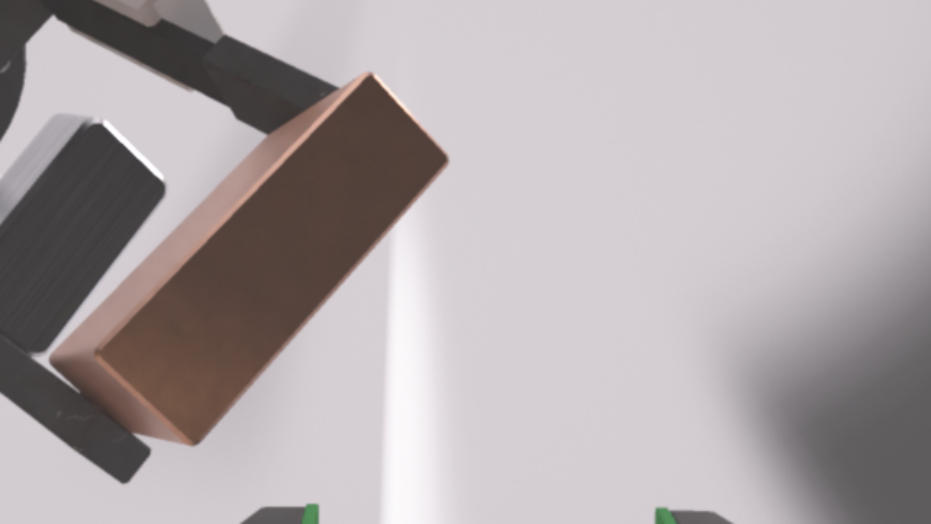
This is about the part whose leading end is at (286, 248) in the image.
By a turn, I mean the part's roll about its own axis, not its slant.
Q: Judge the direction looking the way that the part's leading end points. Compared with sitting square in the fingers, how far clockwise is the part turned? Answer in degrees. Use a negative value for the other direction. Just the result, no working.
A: -5
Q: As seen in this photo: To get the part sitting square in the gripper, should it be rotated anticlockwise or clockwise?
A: anticlockwise
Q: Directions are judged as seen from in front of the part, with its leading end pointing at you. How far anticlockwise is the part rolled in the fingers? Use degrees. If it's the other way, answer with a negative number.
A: -5
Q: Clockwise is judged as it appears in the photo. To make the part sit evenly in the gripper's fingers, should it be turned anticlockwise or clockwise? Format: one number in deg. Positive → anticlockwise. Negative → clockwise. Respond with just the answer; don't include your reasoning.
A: 5
